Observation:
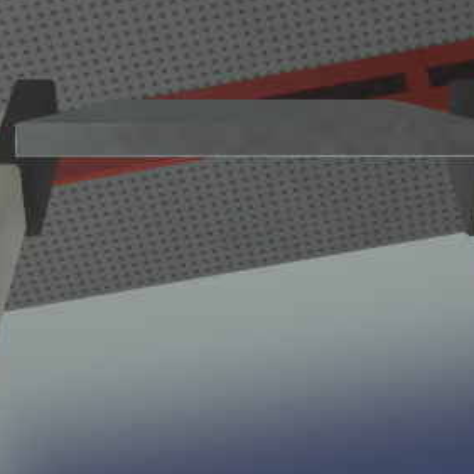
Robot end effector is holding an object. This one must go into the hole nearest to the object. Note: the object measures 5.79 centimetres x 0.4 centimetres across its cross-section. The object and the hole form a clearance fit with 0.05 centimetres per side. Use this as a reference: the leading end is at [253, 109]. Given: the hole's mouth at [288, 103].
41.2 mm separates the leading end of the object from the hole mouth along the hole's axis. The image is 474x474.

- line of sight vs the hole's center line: 3.2 deg
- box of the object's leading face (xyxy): [113, 99, 392, 118]
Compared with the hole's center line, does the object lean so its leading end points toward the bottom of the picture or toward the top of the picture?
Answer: up
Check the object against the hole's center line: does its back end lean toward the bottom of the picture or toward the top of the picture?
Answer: down
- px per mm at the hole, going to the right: 4.1
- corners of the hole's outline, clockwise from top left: [168, 114], [405, 71], [409, 91], [171, 134]
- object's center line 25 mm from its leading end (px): [253, 114]
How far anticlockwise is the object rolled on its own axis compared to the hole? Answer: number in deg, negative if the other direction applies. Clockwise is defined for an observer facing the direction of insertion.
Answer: -10.2
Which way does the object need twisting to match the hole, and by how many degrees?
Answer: Counterclockwise, 10.2°
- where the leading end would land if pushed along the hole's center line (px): [267, 109]
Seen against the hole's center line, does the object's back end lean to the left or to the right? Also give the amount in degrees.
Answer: right, 5.0 deg
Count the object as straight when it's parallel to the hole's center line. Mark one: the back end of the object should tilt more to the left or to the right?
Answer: left
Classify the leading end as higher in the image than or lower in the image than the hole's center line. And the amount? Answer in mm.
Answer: lower, 1.4 mm
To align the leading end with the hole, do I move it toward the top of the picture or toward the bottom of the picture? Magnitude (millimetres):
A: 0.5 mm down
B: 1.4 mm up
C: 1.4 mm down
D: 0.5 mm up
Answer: B
